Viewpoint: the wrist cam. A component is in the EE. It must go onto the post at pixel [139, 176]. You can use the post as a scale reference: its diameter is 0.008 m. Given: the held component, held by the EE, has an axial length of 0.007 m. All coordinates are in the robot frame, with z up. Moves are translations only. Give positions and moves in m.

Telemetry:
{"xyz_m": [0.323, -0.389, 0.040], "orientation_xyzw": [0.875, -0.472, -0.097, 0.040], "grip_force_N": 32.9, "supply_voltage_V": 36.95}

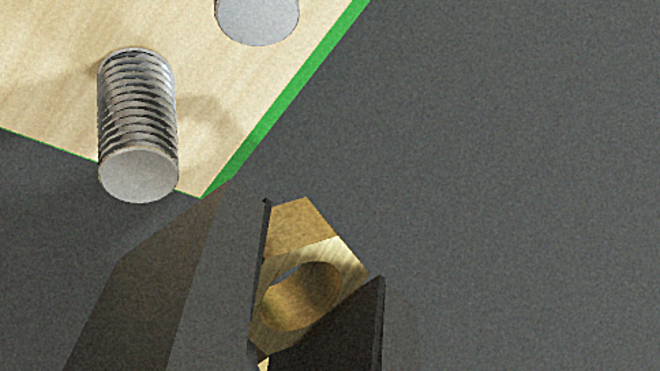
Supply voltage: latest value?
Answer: 36.95 V

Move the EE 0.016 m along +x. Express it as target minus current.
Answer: [0.016, 0.000, 0.000]
